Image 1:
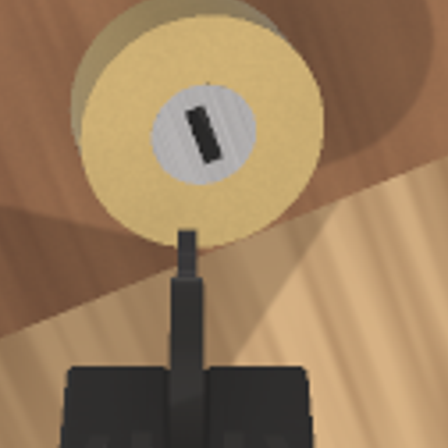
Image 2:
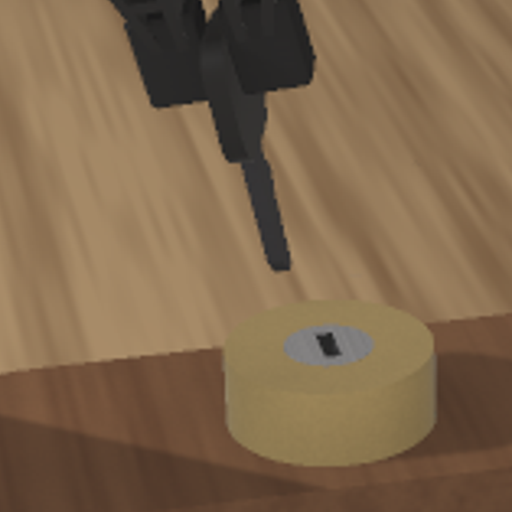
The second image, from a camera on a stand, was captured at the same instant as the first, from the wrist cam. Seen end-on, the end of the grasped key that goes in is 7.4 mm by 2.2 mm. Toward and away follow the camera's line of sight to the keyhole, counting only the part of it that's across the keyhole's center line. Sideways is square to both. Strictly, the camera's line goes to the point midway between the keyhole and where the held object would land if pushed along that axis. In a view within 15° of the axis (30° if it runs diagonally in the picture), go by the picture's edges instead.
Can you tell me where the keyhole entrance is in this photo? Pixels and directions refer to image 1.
(204, 134)
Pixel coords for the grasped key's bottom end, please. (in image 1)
(187, 238)
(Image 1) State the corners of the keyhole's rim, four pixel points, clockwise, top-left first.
(184, 112), (203, 104), (223, 157), (204, 165)
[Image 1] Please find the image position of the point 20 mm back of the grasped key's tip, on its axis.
(187, 335)
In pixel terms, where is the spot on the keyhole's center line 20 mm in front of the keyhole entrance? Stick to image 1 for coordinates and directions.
(238, 197)
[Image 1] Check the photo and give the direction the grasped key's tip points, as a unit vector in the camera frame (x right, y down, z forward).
[0.00, -0.41, 0.91]
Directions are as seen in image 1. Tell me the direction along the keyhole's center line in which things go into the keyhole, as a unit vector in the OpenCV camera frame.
[-0.18, -0.32, 0.93]
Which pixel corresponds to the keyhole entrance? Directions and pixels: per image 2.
(328, 345)
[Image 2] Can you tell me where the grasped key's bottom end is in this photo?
(283, 267)
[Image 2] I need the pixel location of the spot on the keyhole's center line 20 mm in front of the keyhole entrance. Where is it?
(323, 220)
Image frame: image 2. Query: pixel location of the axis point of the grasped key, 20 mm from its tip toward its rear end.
(250, 145)
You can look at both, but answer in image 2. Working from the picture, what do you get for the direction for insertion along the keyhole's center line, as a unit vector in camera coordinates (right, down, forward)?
[0.05, 0.96, 0.29]
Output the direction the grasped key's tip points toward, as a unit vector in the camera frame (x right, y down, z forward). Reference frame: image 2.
[0.24, 0.91, 0.33]
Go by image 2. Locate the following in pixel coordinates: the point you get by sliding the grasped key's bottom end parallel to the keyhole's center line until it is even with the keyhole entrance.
(287, 364)
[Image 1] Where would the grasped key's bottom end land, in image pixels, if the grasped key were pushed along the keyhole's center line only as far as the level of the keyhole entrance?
(164, 187)
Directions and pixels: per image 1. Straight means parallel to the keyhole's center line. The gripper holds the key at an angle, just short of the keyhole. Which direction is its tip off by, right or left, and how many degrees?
Right, 12 degrees
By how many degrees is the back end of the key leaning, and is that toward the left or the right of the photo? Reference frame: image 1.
12°, toward the left.
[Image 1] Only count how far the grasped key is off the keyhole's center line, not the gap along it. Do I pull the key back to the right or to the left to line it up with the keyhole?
right
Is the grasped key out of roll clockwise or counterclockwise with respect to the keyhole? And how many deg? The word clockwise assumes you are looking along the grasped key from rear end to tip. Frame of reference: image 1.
19 degrees clockwise
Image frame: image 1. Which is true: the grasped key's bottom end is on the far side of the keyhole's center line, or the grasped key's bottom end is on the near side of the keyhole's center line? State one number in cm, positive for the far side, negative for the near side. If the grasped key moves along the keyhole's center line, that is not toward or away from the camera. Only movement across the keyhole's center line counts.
0.4
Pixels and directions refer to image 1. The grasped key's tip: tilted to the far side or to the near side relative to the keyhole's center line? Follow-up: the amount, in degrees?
1 degree to the near side
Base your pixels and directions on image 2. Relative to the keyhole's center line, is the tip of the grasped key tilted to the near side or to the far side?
far side
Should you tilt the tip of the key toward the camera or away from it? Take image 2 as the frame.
toward
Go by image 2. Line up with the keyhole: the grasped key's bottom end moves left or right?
right
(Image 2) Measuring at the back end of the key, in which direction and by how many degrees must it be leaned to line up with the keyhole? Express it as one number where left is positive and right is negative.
-11°
